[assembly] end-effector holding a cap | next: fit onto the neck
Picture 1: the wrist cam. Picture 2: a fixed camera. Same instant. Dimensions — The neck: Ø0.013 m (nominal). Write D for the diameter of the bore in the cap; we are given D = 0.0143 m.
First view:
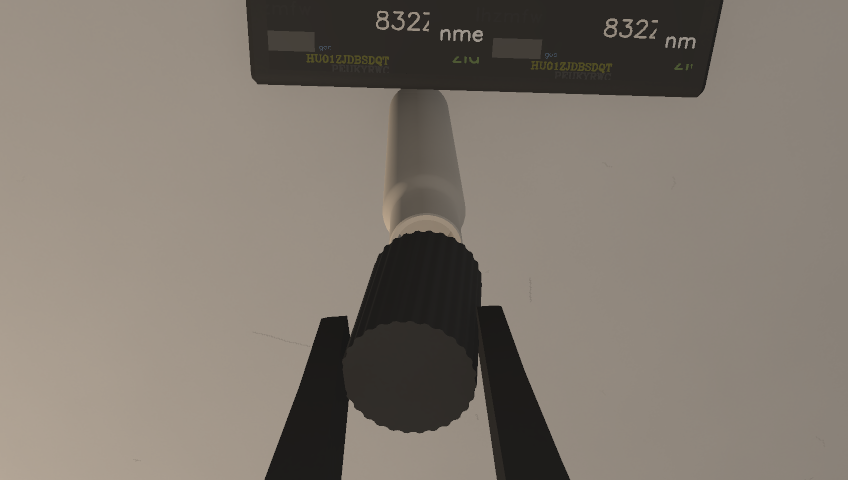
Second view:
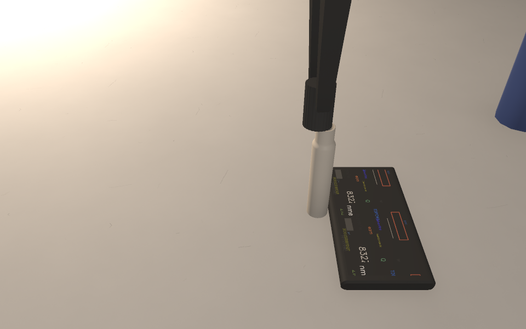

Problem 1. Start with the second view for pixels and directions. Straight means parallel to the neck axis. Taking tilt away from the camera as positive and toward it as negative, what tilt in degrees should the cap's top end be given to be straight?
-7°

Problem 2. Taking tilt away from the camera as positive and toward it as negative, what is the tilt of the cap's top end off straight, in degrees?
+7°

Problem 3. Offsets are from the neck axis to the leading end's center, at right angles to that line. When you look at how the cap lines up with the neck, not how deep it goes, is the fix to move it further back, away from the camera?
Yes

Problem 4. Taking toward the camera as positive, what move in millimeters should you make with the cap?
-1 mm

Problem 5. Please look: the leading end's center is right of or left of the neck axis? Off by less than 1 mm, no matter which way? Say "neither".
Left

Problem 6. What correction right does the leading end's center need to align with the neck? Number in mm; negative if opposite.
6
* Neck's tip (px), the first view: [426, 247]
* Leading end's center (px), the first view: [427, 280]
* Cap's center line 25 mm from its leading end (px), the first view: [411, 361]
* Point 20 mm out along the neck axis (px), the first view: [429, 308]
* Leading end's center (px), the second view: [317, 124]
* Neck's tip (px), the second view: [325, 126]
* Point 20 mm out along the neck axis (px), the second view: [328, 99]
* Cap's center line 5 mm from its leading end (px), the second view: [317, 118]
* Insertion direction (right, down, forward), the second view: [0.01, 0.77, 0.63]
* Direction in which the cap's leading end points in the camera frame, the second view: [-0.01, 0.84, 0.54]
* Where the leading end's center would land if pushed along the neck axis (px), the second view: [316, 126]
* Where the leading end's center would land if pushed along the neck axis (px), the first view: [426, 276]
